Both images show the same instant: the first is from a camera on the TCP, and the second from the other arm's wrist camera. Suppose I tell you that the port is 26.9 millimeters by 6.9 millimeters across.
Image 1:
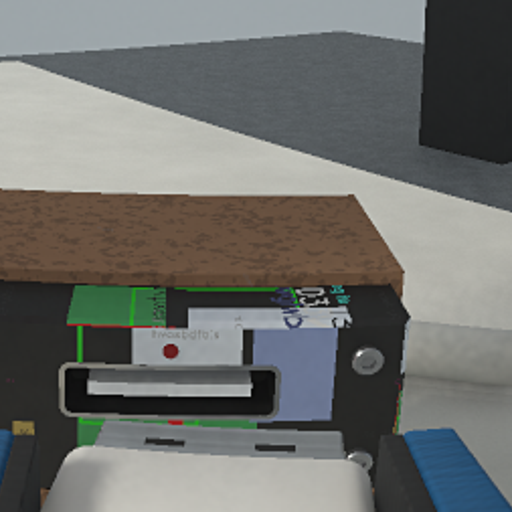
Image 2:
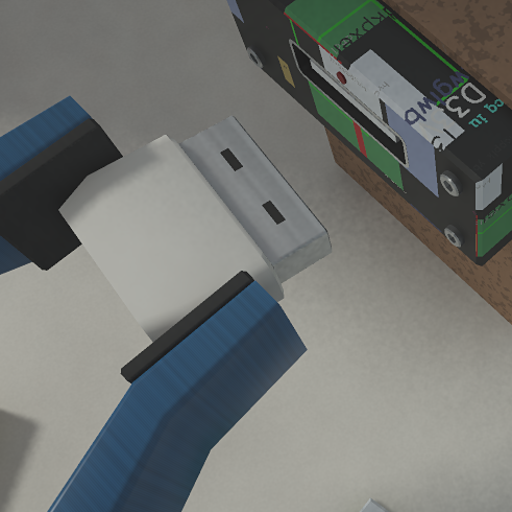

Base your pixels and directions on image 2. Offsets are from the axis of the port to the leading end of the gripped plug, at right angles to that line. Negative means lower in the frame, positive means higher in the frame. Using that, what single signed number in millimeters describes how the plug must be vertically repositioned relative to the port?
+3 mm

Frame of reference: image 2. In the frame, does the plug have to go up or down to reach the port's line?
It has to go up in the frame.

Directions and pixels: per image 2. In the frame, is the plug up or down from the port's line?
It's down from the line in the frame.

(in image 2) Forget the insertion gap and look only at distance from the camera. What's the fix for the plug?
Move it away from the camera.

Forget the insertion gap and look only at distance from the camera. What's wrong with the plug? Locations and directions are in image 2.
Too close to the camera.

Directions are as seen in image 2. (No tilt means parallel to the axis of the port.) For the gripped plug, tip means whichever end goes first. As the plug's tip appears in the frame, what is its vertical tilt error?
Tip tilted down

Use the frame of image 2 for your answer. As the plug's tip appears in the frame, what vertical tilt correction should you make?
Tip tilted up

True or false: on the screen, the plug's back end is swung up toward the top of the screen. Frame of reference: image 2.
True
